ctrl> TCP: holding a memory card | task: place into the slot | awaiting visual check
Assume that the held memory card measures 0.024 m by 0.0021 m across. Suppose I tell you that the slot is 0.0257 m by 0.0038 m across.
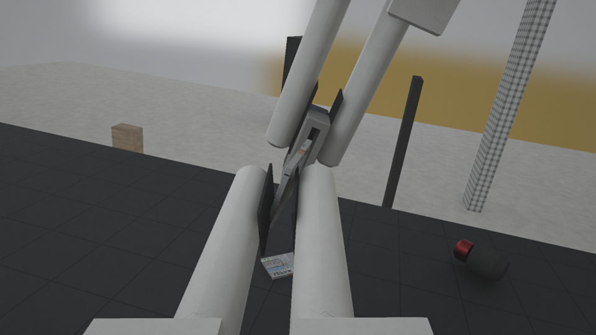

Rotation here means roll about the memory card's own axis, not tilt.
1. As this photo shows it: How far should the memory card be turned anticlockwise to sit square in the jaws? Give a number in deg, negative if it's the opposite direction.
22

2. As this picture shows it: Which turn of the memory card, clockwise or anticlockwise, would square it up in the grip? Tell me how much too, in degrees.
22° anticlockwise

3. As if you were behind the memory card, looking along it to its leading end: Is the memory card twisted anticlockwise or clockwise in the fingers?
clockwise

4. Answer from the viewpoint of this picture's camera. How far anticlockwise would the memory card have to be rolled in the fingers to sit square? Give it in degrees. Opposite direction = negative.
22
